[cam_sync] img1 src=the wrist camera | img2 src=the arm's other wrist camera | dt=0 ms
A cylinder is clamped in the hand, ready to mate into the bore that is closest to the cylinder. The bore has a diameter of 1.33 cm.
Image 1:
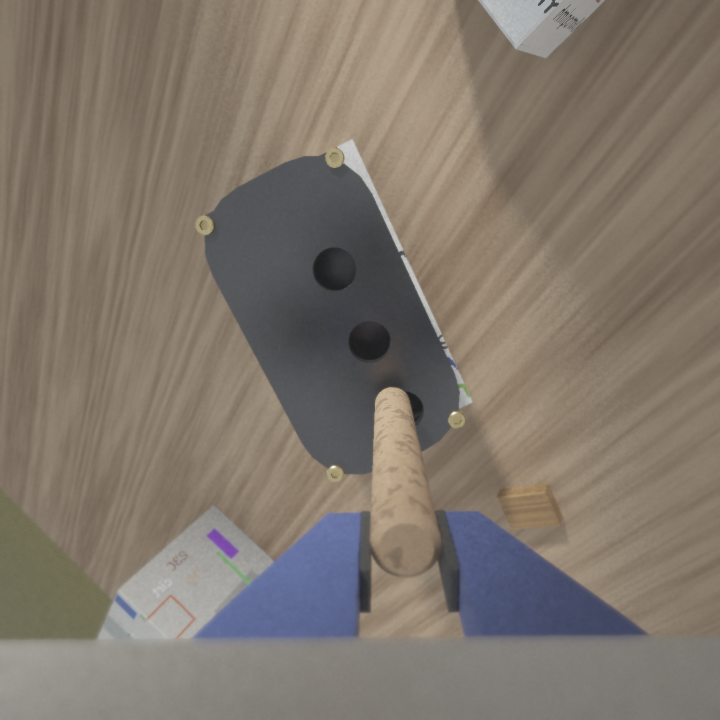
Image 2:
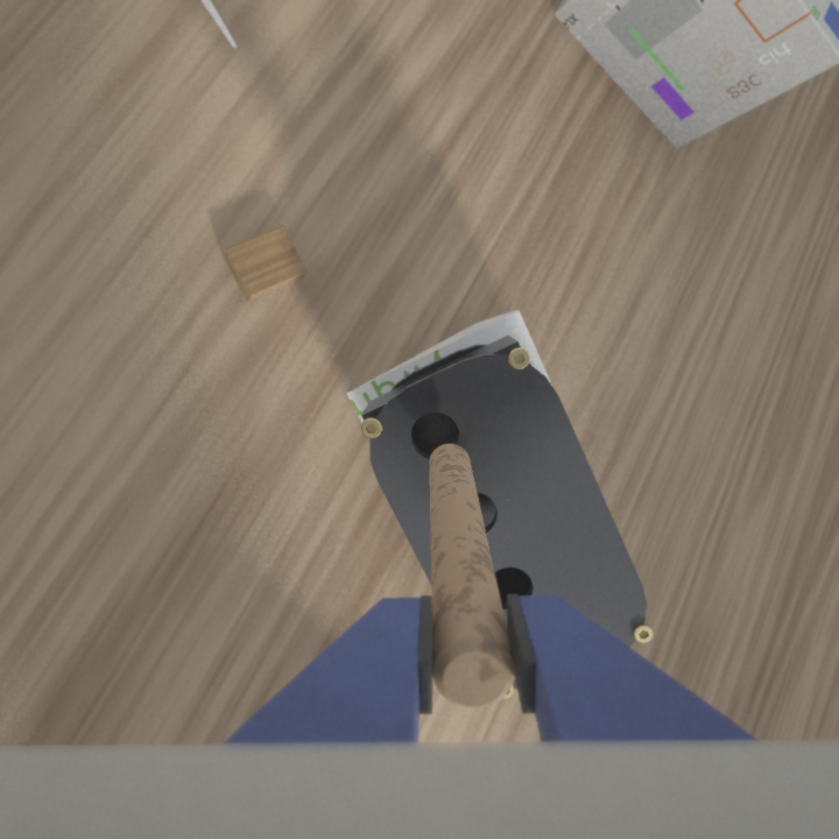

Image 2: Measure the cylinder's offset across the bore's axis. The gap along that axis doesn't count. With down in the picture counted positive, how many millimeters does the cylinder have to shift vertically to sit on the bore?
-4.9 mm

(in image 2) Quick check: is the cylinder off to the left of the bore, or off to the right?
It's off to the right.

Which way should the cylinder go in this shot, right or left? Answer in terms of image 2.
It should go left.

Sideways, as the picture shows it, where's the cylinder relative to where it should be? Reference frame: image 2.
Too far right

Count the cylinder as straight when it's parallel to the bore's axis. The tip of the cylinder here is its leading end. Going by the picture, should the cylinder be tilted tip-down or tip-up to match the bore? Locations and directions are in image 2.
tip-down
